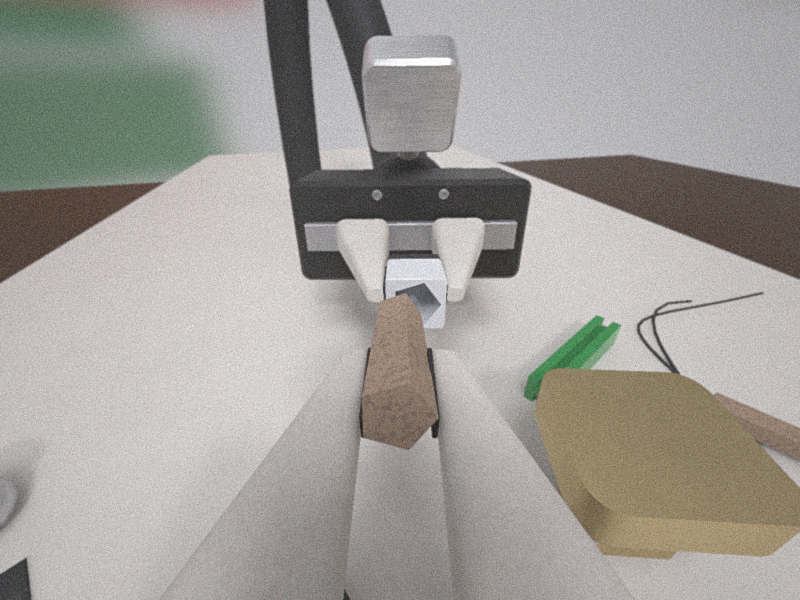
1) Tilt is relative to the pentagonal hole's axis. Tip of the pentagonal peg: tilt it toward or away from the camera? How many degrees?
Toward, 9°

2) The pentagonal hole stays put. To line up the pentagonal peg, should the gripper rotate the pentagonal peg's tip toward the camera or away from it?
Rotate the tip 9° toward the camera.

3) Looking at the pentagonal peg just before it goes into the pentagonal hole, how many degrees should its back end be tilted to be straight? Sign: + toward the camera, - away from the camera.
-9°

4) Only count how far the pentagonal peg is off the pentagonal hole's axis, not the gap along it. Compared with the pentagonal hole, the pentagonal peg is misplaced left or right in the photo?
Left

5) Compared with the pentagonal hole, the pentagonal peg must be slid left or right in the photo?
Right

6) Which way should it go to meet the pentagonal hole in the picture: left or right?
Right
